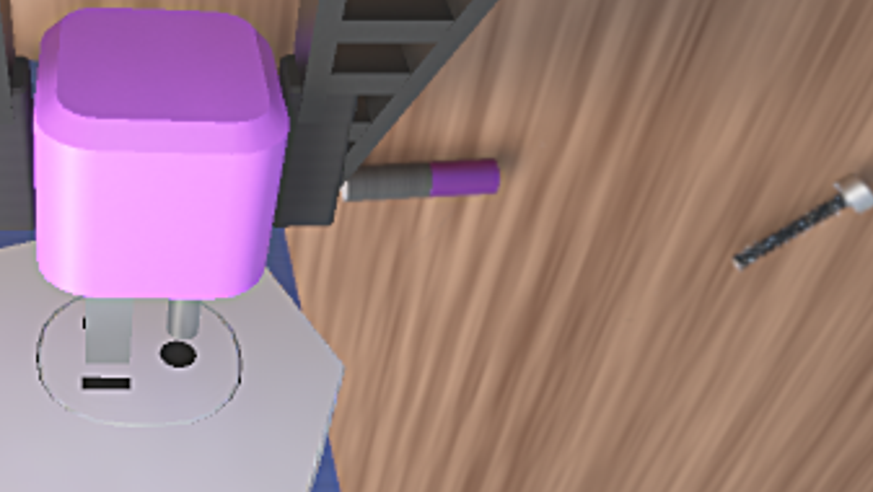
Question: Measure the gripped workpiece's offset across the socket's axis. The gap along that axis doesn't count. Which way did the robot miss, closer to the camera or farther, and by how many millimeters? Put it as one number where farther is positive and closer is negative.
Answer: -2.6 mm
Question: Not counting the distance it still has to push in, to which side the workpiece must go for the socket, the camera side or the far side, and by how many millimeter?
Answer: To the far side, 2.6 mm.
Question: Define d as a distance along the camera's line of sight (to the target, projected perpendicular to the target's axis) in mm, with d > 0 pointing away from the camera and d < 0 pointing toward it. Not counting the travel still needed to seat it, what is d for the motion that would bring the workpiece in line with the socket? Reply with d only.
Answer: 2.6
